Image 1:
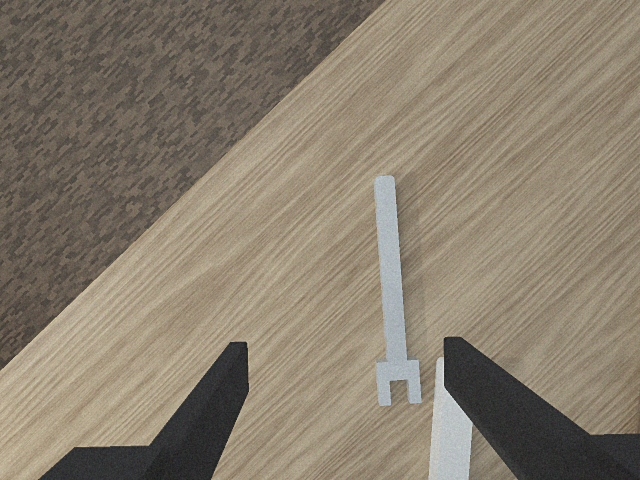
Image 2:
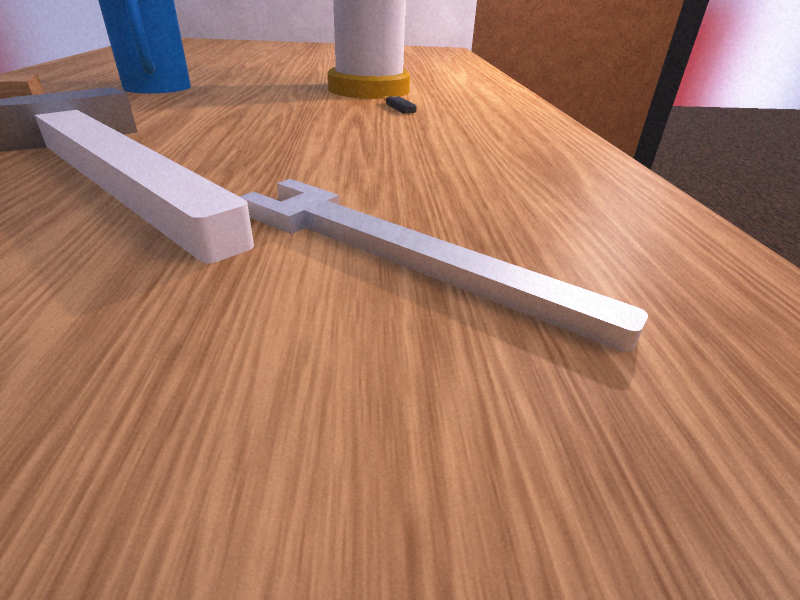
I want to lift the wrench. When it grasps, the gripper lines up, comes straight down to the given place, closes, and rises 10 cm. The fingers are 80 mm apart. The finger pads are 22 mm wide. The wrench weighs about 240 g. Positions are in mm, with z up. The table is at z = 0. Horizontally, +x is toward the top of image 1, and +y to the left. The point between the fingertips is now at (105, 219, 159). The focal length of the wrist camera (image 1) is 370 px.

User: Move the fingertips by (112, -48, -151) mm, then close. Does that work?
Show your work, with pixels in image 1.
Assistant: Open fingertips: (343, 160) and (441, 158)
Their height above the table: 8 mm
Way in: clear.
Between the pads: nothing. They close 2 mm to the side of it.
Answer: No

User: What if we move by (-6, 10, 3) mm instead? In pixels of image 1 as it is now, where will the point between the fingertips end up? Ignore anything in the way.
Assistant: (322, 381)

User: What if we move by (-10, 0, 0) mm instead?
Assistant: (345, 388)
